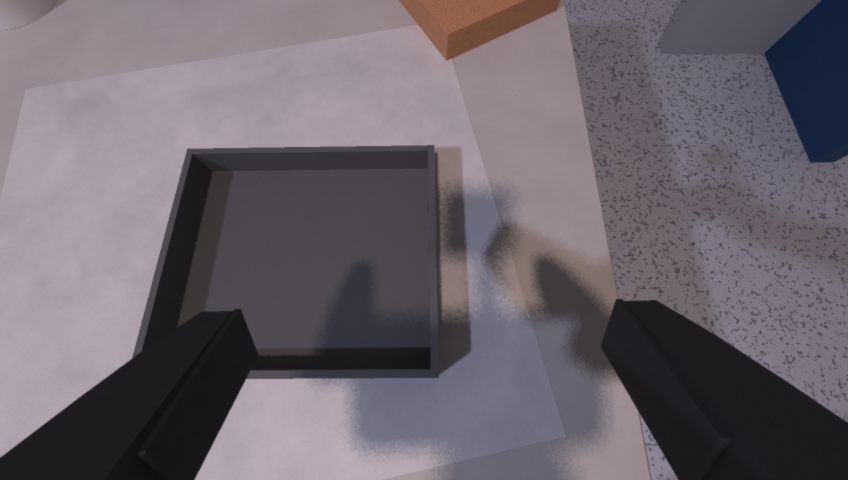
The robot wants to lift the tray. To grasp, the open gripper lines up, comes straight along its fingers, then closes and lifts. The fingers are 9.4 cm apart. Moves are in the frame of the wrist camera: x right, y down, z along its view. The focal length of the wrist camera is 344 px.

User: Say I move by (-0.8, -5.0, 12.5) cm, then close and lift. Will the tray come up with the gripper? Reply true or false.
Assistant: true

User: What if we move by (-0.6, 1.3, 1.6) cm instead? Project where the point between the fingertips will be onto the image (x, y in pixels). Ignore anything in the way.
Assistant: (409, 356)

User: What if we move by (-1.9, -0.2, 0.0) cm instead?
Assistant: (356, 319)

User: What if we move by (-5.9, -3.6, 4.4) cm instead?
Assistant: (274, 206)
